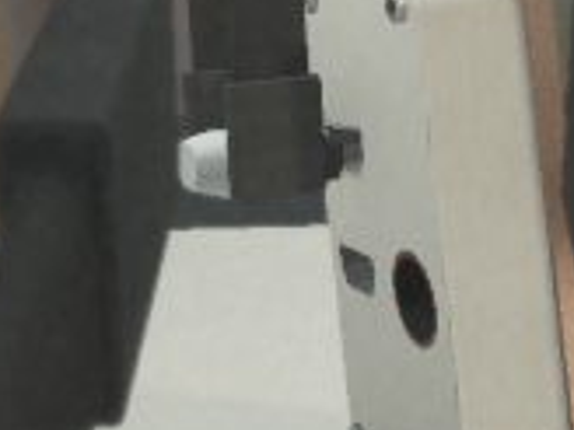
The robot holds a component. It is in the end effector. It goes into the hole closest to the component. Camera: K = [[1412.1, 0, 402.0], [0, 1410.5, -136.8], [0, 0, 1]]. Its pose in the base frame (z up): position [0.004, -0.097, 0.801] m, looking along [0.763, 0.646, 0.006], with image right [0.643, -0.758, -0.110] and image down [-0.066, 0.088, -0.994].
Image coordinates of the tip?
(331, 155)

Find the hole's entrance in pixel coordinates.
(344, 150)

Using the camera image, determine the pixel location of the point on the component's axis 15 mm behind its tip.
(258, 160)

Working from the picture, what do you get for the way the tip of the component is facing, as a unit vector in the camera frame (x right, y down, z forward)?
[0.94, 0.00, 0.35]

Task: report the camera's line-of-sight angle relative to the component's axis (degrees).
72.6

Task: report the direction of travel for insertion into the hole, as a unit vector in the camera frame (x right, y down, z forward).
[0.89, -0.10, 0.44]

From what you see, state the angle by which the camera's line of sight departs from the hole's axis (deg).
67.8

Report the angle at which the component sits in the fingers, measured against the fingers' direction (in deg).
86.8

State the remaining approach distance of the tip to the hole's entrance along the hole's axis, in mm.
3 mm

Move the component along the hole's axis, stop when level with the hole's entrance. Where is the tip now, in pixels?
(346, 152)

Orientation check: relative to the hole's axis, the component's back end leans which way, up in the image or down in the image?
up

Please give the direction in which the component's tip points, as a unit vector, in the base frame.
[0.87, -0.48, -0.11]

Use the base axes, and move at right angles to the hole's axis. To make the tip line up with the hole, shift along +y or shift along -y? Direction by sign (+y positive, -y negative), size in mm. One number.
1

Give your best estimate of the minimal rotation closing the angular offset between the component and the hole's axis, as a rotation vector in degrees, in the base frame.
[-2, -6, 5]

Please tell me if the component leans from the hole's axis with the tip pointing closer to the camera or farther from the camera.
closer
